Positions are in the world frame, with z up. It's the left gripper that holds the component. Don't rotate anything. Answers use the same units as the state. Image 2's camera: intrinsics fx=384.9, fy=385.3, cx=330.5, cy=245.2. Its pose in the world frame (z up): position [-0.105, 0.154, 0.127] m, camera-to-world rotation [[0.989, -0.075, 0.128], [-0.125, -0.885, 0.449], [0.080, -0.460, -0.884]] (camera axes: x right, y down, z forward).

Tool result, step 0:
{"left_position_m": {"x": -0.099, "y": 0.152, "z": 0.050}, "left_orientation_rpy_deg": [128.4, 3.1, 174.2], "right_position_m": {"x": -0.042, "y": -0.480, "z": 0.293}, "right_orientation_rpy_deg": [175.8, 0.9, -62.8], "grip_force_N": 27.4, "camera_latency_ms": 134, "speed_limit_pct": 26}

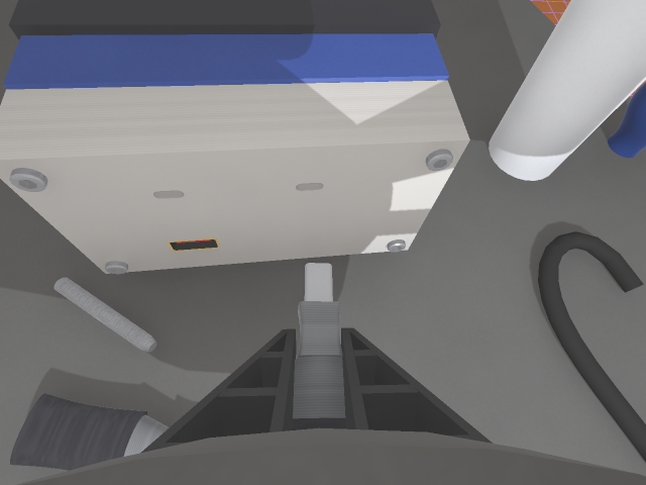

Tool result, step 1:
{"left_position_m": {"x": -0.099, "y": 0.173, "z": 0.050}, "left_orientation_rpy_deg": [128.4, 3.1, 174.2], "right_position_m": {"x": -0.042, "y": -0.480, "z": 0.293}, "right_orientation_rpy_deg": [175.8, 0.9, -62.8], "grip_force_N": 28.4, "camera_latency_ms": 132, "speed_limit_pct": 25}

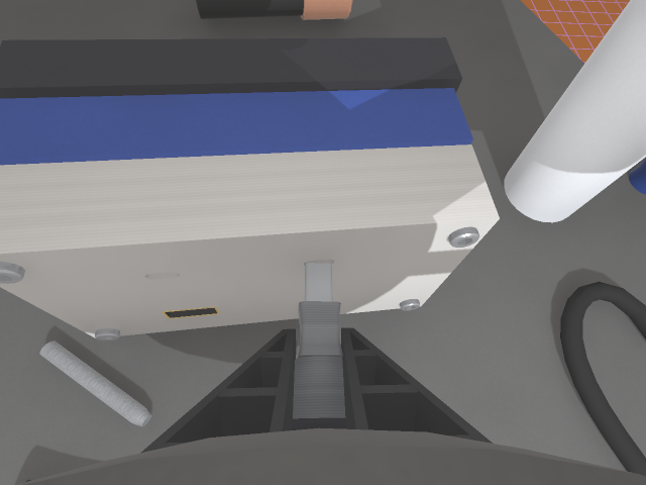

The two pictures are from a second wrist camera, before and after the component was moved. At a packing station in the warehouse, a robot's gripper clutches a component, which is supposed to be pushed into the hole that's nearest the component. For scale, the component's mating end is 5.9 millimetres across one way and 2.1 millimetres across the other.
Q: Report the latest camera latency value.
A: 132 ms
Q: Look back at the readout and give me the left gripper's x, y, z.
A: {"x": -0.099, "y": 0.173, "z": 0.050}
